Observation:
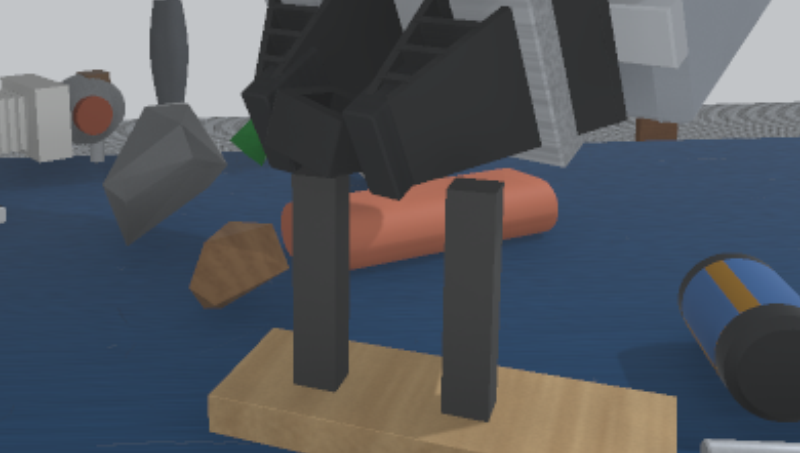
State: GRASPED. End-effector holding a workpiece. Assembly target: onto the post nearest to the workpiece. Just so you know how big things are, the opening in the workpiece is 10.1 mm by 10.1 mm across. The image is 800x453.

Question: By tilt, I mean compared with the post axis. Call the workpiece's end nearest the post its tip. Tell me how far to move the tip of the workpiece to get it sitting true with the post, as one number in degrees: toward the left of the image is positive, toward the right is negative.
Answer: -14°

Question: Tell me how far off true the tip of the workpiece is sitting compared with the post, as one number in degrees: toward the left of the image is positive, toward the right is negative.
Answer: 14°

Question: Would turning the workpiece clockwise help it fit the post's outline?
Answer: No.

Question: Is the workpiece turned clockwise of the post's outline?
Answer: Yes.

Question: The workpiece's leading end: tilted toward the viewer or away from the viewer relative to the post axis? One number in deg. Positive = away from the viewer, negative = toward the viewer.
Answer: 5

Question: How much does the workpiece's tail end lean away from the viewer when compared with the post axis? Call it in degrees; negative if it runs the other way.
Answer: -5

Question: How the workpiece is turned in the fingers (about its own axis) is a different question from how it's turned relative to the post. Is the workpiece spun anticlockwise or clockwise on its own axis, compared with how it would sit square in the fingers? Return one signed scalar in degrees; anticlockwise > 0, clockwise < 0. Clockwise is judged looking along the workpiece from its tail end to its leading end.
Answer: 1

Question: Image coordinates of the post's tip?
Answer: [320, 170]

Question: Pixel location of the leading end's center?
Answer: [322, 156]

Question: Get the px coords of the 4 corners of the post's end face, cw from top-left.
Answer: [291, 174], [307, 163], [349, 167], [335, 178]

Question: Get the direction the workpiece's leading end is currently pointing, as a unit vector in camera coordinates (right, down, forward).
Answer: [-0.21, 0.93, 0.30]

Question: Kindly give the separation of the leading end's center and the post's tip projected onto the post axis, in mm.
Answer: 2.8

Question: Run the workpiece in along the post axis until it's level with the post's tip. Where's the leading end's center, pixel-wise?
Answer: [322, 170]
